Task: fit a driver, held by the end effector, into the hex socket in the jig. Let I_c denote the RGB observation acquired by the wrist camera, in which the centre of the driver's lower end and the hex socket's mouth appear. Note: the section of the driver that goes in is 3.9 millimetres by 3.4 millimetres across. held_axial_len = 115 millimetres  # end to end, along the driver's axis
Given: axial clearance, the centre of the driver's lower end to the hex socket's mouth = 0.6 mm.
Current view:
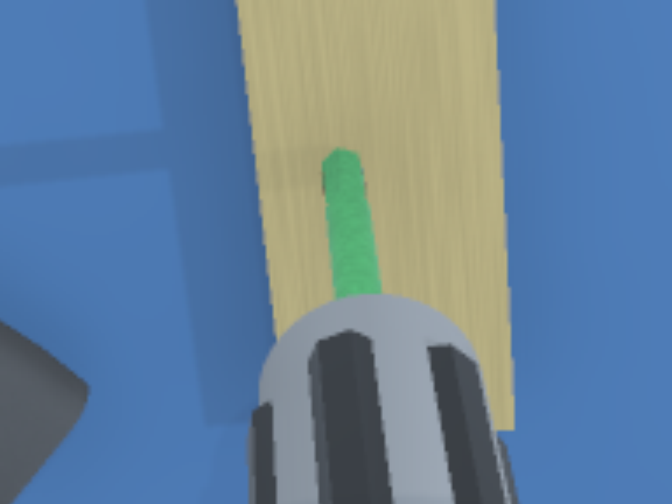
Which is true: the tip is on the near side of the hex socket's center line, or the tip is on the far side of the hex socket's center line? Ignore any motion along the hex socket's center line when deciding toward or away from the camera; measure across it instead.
Near side

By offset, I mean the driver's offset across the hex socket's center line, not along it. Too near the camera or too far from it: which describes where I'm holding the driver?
Too near the camera.
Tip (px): x=342, y=166
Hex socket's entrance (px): x=343, y=181
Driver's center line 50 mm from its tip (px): x=377, y=442
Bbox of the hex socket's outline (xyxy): [321, 159, 365, 203]
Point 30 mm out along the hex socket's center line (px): x=362, y=333
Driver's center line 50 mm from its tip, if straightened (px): x=377, y=442
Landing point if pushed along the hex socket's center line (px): x=341, y=163
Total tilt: 0°
